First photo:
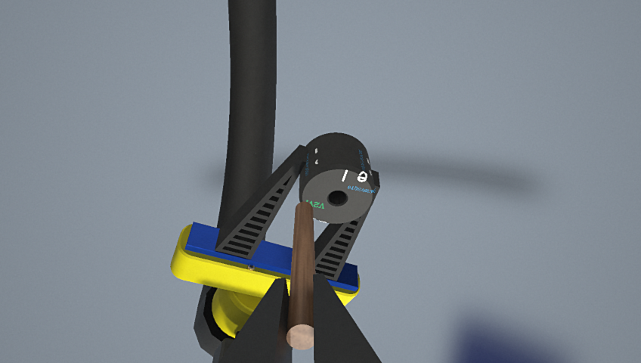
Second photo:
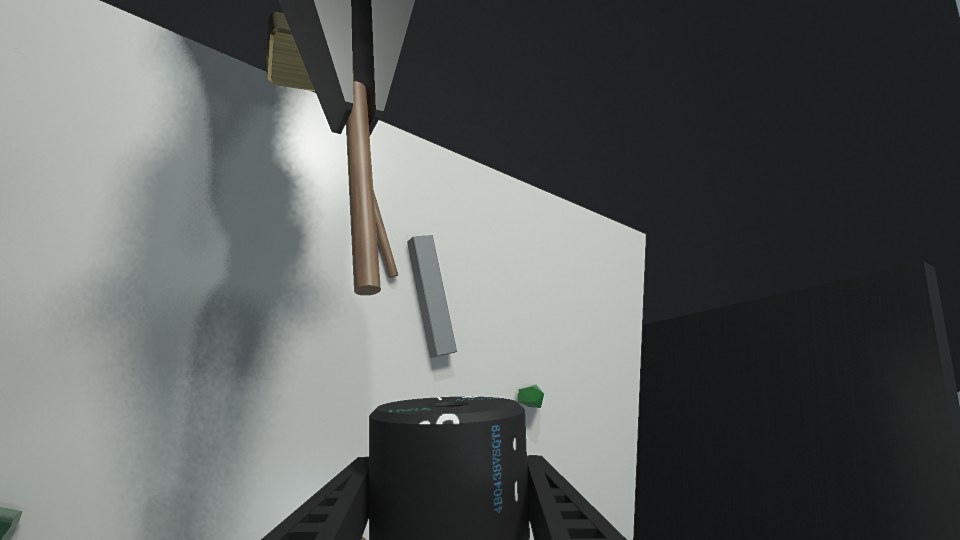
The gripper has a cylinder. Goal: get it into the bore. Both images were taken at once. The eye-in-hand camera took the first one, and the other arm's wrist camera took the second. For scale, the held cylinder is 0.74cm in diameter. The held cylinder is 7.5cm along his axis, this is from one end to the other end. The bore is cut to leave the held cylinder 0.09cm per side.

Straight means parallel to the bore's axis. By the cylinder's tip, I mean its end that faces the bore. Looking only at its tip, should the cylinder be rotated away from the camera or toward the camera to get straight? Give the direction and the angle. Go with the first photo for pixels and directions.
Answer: Toward the camera, 18°

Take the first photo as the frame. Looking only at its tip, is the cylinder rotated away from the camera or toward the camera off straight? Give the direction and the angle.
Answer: Away from the camera, 18°

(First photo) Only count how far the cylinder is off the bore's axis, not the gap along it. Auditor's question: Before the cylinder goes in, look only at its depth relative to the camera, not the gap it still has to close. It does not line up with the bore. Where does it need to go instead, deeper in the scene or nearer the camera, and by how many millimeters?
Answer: Deeper in the scene, 20 mm

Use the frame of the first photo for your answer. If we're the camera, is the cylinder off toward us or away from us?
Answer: toward us

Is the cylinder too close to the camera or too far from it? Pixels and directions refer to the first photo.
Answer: Too close

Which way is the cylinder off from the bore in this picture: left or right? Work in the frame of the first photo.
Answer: left
